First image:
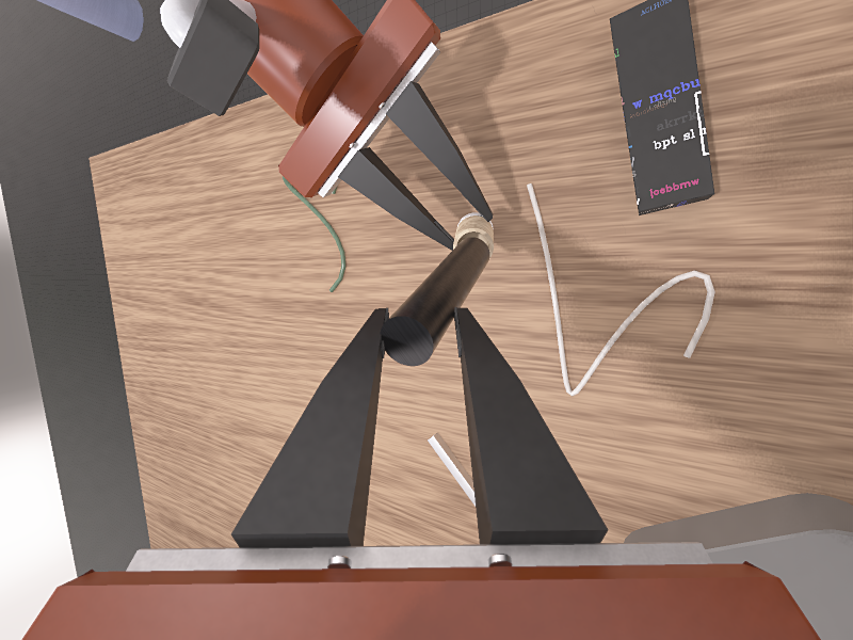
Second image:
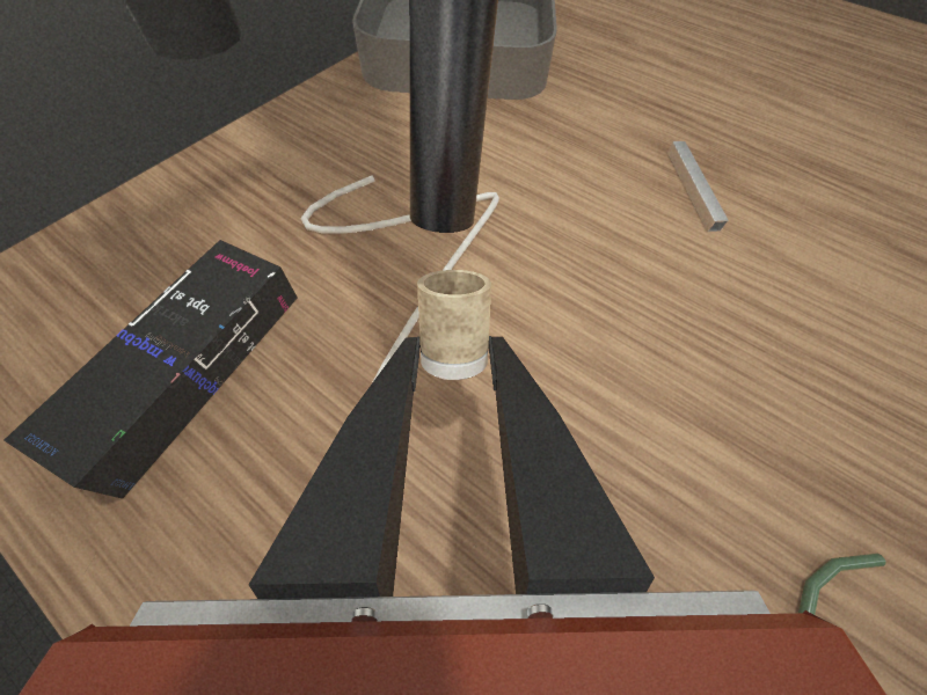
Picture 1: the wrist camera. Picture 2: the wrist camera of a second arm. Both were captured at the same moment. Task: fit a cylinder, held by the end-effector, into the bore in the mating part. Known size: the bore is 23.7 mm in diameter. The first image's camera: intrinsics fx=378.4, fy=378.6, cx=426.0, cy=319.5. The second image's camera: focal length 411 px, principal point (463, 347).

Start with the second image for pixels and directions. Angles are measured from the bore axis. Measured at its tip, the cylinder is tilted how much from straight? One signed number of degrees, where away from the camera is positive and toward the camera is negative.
+11°

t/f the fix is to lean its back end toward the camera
false

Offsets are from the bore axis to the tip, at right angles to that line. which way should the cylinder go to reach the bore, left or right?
right

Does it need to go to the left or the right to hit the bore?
right

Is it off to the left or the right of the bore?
left

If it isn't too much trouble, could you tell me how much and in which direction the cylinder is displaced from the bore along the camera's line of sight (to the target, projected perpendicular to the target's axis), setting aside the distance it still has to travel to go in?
3.6 mm toward the camera

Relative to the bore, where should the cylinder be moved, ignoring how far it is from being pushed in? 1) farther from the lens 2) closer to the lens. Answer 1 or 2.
1

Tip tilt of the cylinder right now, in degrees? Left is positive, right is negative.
+4°

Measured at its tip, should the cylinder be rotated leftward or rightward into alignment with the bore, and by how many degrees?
Rightward, 4°

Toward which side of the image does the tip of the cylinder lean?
Left
